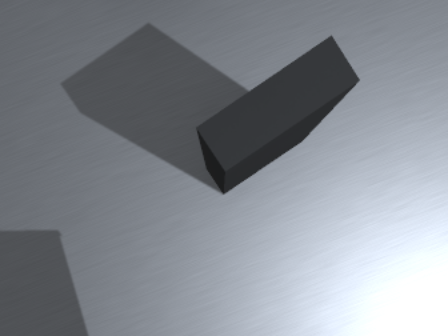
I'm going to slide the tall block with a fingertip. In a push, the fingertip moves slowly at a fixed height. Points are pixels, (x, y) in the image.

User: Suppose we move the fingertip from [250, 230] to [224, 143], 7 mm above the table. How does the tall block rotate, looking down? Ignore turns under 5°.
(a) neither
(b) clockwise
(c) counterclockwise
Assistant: b

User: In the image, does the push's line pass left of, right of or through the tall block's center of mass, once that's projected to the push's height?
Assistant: Left of it

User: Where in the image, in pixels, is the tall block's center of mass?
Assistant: [263, 136]

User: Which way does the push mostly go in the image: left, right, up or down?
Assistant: up
